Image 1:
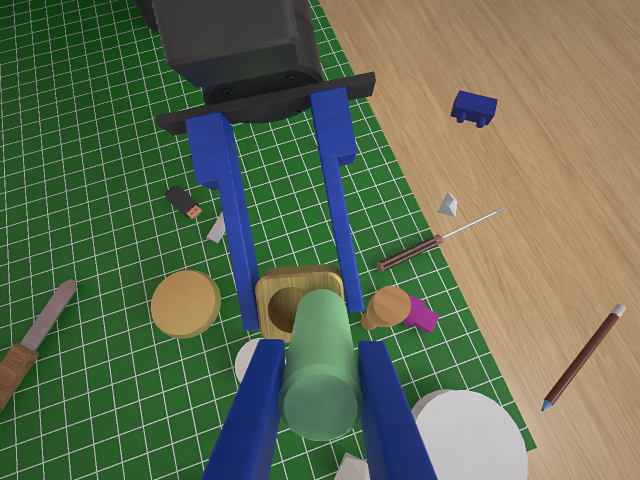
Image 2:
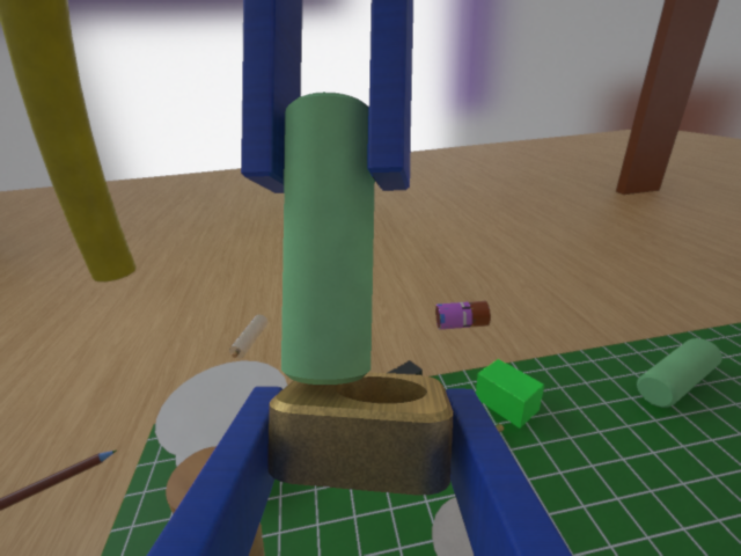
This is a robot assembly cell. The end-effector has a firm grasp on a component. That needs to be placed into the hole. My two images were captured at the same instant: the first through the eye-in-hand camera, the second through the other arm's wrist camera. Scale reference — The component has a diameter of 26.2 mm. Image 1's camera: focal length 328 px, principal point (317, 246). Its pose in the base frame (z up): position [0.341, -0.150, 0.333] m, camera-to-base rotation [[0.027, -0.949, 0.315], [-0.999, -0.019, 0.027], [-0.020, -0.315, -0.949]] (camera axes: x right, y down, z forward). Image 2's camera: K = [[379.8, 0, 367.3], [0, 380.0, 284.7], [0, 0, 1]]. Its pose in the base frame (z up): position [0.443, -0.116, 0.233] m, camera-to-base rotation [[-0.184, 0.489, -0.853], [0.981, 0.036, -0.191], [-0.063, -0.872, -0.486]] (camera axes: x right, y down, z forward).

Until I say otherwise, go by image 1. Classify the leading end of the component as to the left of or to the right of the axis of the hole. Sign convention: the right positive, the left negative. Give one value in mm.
15.8
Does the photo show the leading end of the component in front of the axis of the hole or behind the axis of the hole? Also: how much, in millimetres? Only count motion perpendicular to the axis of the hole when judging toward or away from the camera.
3.3 mm in front
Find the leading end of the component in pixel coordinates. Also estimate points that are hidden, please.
(321, 311)
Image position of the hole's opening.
(292, 310)
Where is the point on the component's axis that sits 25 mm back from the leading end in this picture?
(321, 332)
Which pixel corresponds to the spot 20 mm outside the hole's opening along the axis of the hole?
(287, 325)
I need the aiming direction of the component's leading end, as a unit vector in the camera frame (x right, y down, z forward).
[0.02, -0.18, 0.98]
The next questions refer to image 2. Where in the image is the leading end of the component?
(326, 374)
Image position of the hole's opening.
(380, 388)
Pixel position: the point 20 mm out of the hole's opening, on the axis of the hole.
(383, 319)
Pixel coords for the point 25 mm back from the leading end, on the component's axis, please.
(328, 289)
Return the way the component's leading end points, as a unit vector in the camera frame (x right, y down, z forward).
[-0.02, 1.00, 0.02]
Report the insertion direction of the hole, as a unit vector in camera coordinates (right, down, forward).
[-0.03, 1.00, 0.02]
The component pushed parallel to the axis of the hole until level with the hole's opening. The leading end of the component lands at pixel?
(326, 384)
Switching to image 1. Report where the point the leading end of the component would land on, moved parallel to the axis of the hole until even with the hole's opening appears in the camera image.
(321, 309)
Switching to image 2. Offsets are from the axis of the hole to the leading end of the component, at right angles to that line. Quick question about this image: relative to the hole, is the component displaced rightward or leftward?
It's displaced leftward.
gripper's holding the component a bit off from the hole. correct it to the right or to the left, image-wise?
to the right
